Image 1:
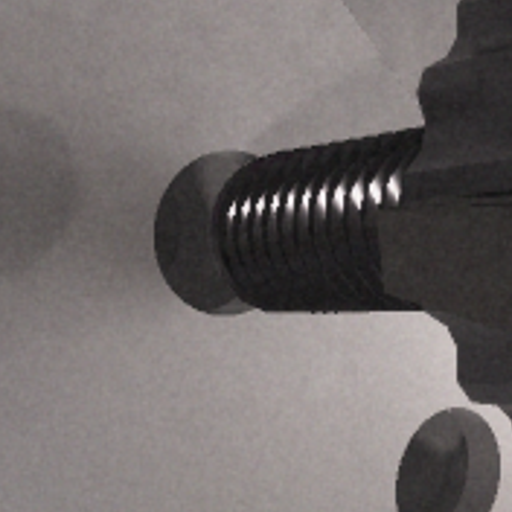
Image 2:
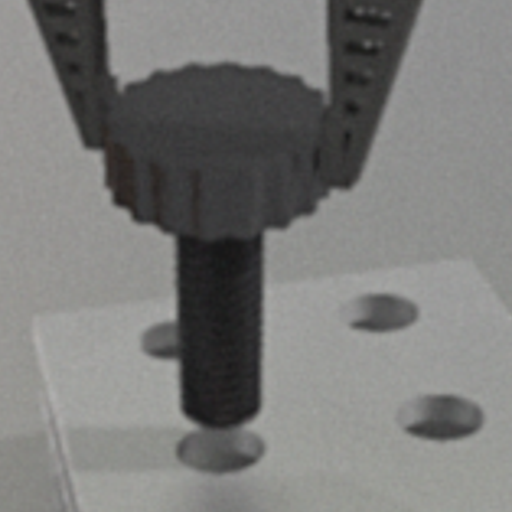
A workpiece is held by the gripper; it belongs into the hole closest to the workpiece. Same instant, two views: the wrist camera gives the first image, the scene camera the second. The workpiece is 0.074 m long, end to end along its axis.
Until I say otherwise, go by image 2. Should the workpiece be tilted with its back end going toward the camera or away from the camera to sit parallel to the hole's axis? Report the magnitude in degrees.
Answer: 5 deg away

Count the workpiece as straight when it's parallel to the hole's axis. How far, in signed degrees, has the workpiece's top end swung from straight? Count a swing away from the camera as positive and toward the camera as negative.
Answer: -5°

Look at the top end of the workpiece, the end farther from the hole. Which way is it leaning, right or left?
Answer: Right

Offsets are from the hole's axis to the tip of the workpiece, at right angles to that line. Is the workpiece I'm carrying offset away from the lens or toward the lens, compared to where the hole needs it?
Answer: It's offset toward the lens.

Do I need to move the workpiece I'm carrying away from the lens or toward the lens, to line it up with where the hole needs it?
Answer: I need to move it away from the lens.
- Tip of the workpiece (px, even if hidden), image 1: [279, 232]
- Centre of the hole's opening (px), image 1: [230, 232]
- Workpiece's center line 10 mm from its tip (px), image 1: [324, 228]
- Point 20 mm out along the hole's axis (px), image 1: [325, 234]
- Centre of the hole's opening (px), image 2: [220, 448]
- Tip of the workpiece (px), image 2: [220, 406]
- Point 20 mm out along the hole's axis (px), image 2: [217, 375]
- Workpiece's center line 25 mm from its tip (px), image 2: [220, 316]
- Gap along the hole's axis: 12.0 mm
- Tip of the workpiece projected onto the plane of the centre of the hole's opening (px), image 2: [222, 450]
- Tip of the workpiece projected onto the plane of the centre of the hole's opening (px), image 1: [225, 231]
